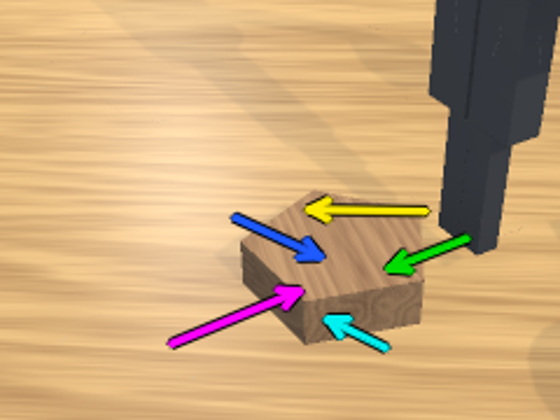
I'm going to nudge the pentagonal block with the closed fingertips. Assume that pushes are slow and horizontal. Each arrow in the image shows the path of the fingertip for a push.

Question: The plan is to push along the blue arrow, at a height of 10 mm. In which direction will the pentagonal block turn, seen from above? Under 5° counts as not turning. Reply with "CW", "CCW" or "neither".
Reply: neither
